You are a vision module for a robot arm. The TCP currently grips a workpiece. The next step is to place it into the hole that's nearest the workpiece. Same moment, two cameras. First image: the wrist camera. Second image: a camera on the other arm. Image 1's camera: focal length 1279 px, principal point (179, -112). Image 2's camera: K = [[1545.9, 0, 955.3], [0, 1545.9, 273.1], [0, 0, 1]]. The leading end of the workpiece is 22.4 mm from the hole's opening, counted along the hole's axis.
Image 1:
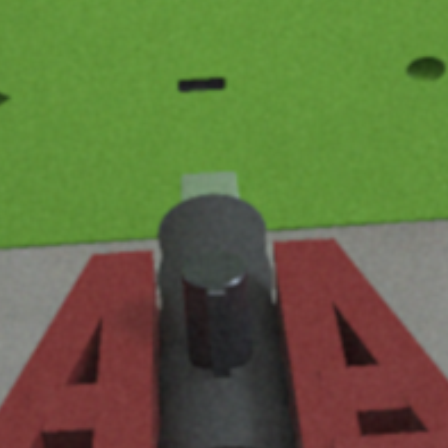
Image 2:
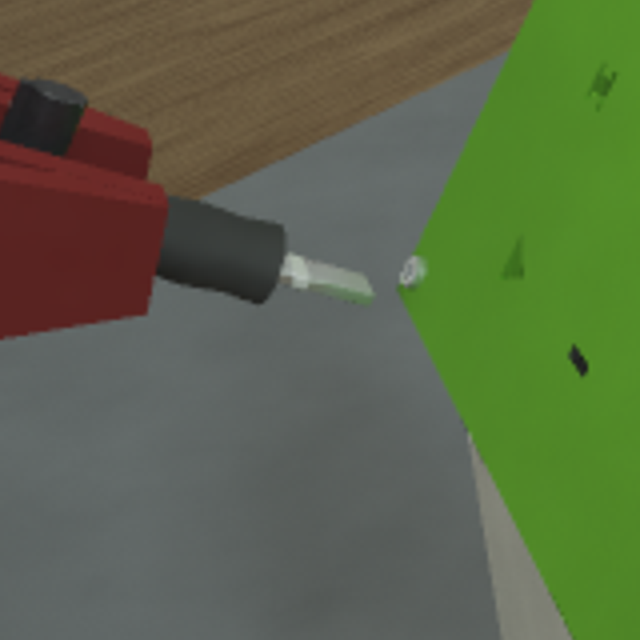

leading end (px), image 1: (208, 179)
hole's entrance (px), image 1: (201, 84)
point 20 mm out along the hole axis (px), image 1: (208, 178)
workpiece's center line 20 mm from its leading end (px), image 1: (217, 315)
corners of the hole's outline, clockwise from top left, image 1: (176, 79), (225, 76), (226, 89), (177, 93)
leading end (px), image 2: (366, 291)
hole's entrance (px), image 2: (578, 360)
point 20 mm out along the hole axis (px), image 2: (386, 309)
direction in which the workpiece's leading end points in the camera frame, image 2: [0.73, 0.27, 0.63]
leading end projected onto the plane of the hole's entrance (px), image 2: (583, 350)
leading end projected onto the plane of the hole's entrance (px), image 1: (200, 74)
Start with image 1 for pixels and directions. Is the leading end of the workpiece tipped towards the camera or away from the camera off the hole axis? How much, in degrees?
0°
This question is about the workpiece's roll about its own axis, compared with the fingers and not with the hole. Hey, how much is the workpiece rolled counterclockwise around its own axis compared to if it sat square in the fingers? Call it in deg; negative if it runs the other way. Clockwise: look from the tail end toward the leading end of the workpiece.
0
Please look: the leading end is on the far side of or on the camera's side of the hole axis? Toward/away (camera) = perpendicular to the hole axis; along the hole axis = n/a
camera's side
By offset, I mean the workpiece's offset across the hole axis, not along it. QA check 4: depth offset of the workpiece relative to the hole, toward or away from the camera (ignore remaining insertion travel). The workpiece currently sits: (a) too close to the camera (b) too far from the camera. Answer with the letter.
a
